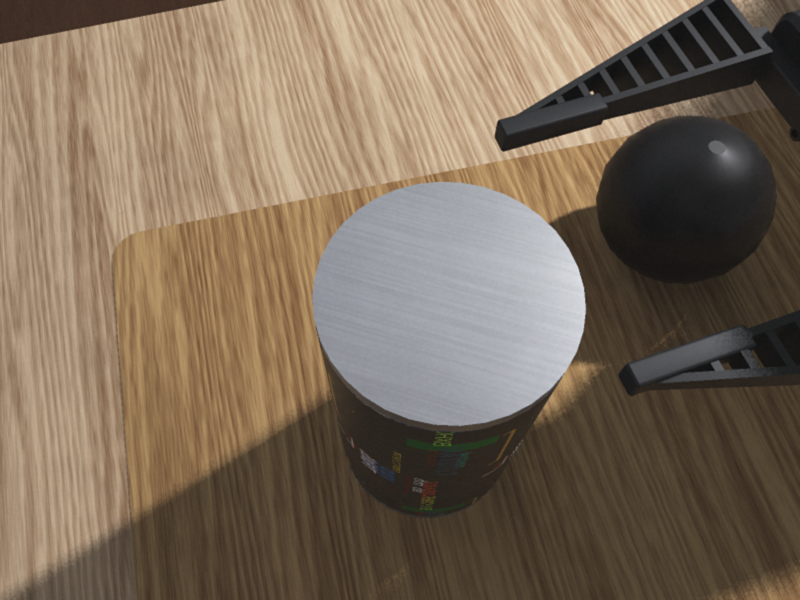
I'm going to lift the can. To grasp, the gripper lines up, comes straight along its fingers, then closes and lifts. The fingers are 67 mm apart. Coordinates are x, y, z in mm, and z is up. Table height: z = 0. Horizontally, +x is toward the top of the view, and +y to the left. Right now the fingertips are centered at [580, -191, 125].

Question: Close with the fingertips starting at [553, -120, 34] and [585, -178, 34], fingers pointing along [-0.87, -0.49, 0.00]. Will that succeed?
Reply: No
